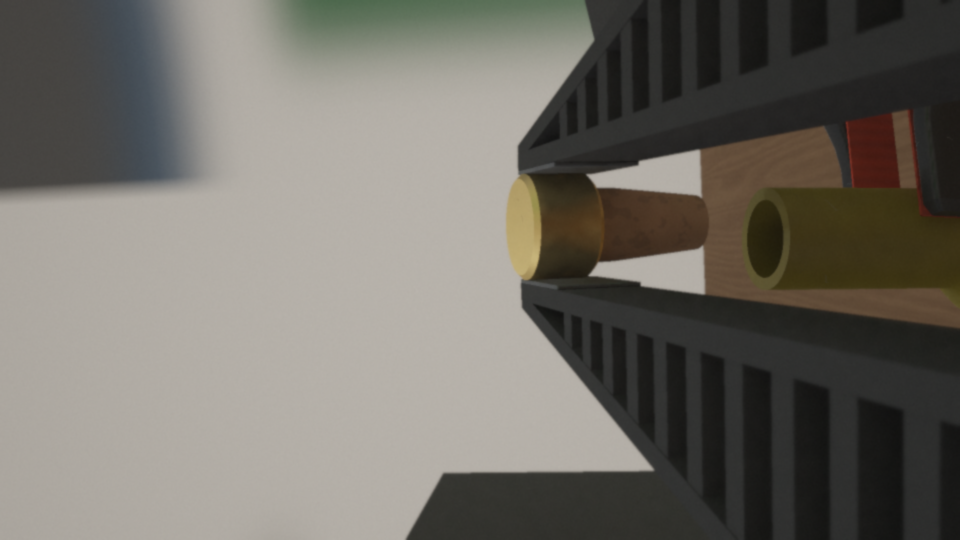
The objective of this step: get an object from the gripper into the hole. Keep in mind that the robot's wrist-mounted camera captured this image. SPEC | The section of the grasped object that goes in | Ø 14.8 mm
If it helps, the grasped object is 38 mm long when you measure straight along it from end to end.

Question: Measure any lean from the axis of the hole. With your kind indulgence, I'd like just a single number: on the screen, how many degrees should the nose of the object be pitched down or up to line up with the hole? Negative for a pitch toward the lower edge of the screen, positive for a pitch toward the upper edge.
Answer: -2°

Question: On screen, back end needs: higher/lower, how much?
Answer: Higher, 2°

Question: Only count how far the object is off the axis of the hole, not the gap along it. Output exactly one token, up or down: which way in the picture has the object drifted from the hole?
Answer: up

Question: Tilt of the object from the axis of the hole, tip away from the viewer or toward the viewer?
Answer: away

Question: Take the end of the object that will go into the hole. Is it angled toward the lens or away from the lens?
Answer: Away from the lens

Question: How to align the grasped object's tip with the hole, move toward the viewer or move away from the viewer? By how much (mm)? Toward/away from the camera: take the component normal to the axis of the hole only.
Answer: toward, 7.4 mm
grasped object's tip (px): [695, 222]
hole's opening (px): [764, 238]
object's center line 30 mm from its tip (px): [556, 226]
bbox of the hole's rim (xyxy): [747, 199, 783, 277]
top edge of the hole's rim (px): [765, 199]
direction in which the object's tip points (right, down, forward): [0.97, -0.04, 0.23]
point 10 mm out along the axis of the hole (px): [716, 239]
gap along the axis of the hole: 11.4 mm
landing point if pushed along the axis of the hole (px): [747, 222]
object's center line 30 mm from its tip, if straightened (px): [551, 222]
